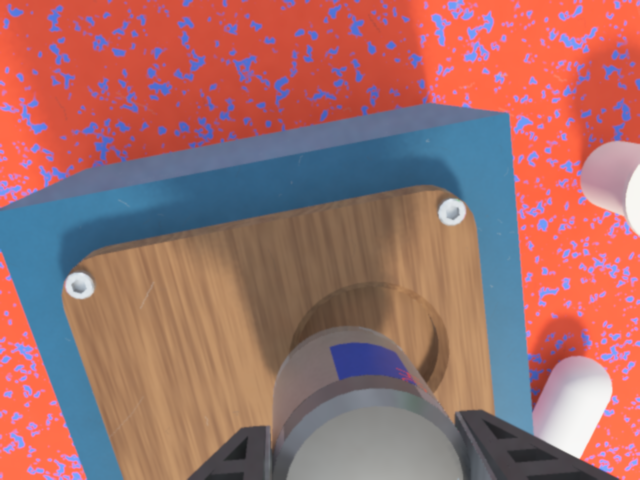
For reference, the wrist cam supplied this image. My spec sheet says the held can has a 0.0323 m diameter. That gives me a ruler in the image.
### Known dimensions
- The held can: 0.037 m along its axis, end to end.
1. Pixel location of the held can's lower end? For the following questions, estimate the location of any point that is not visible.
[345, 393]
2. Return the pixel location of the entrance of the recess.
[369, 357]
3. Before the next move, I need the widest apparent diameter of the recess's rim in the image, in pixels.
145 px
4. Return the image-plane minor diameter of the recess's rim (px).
128 px
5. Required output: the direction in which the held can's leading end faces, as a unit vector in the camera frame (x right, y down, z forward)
[-0.08, -0.14, 0.99]
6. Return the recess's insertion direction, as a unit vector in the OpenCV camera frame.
[-0.08, -0.28, 0.96]
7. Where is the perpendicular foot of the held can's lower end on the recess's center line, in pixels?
[375, 374]
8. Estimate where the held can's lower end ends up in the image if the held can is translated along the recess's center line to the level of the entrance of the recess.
[341, 375]
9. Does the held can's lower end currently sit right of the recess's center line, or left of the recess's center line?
left
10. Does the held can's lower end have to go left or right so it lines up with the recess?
right
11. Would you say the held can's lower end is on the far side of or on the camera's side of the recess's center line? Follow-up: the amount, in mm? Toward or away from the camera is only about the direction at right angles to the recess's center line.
far side, 2 mm
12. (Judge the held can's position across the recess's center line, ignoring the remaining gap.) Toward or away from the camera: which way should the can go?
Toward the camera
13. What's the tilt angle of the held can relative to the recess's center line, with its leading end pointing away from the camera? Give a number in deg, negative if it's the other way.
8
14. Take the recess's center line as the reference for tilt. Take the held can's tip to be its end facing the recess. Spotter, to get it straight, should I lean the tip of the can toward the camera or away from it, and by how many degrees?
Toward the camera, 8°
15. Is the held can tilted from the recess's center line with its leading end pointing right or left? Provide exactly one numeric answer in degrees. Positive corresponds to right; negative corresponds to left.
-2
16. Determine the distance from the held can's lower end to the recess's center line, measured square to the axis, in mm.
8 mm
